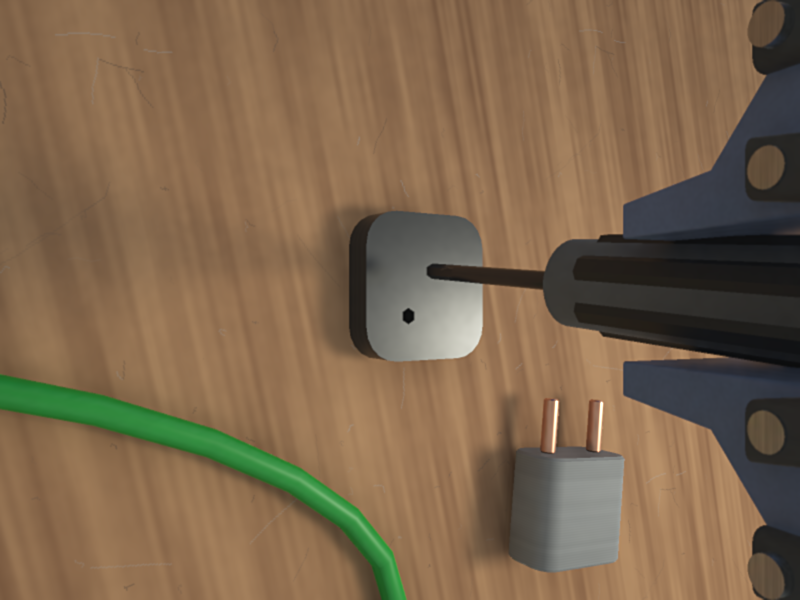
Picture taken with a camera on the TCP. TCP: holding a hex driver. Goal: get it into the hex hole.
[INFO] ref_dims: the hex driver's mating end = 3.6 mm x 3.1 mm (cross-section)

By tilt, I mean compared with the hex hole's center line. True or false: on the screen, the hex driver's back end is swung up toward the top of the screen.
False

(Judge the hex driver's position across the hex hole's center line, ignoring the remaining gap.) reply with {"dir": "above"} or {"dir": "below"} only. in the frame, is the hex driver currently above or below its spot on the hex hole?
{"dir": "above"}

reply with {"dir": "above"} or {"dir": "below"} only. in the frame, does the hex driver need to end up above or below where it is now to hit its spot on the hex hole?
{"dir": "below"}

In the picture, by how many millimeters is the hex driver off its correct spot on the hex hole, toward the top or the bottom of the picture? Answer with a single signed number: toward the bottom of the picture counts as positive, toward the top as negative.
-11 mm
